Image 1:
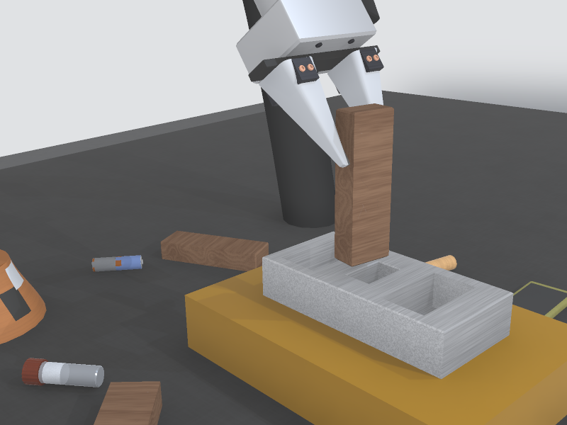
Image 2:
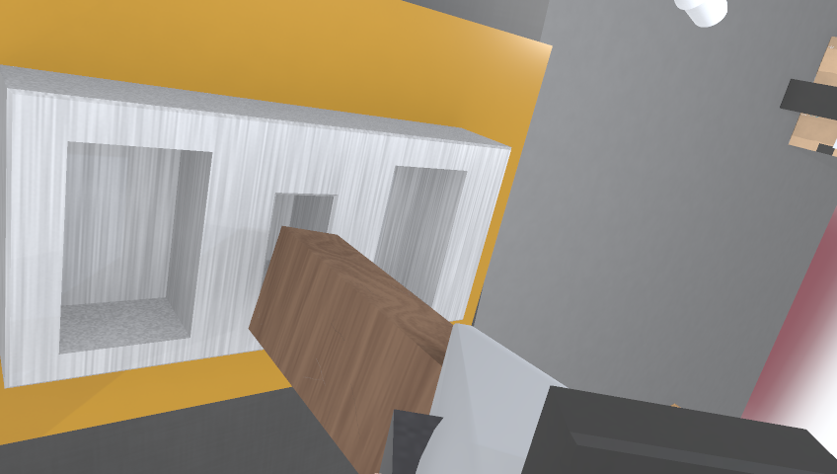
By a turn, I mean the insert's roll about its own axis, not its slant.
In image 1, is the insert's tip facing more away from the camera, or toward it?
away
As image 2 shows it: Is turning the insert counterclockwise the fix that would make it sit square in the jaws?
yes
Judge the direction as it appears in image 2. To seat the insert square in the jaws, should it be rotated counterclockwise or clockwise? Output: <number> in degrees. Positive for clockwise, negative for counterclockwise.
-11
